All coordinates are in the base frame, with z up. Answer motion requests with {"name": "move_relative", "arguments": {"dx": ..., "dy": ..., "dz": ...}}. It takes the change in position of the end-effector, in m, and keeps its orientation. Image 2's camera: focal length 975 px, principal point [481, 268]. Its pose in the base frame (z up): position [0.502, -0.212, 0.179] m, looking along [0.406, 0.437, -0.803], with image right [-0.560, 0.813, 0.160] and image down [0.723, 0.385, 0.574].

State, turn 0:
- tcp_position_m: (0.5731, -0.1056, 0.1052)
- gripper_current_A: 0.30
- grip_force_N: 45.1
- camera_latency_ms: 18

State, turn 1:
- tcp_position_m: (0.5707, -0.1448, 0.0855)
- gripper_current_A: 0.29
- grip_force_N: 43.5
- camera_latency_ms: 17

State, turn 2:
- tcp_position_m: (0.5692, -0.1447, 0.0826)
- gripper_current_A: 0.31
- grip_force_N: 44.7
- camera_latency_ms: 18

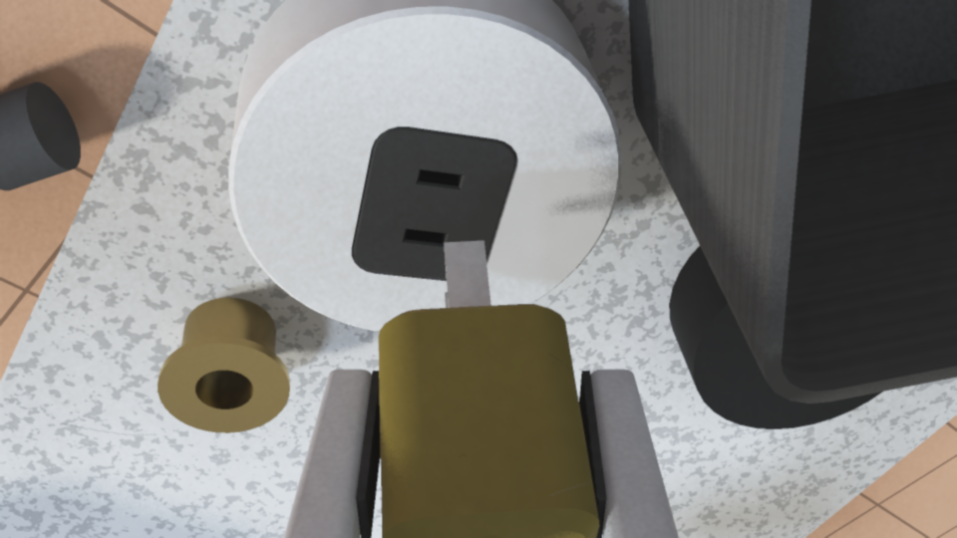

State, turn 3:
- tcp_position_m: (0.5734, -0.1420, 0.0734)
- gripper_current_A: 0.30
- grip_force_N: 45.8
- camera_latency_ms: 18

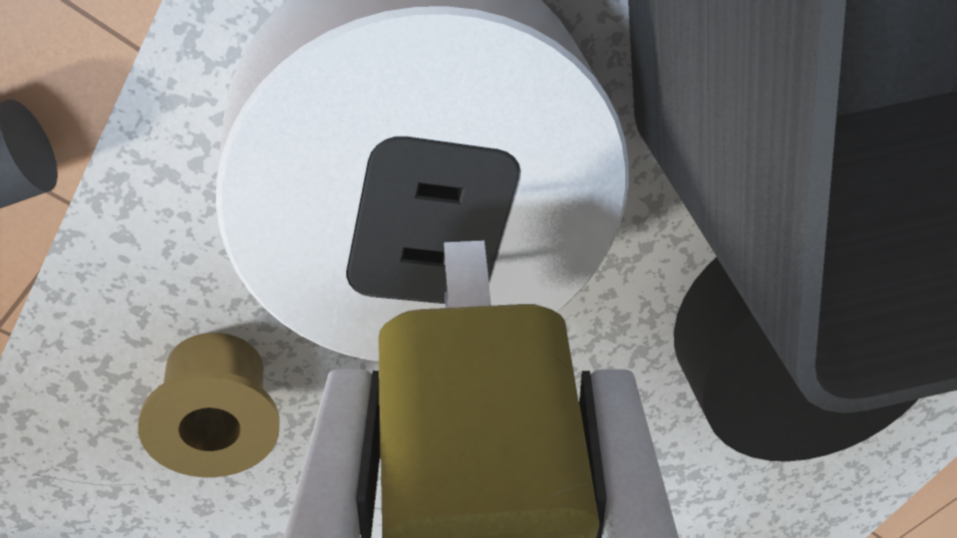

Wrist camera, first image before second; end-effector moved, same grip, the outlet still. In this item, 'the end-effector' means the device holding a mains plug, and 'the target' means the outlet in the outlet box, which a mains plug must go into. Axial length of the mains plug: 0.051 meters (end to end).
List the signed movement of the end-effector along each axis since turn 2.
(0.0042, 0.0027, -0.0092)
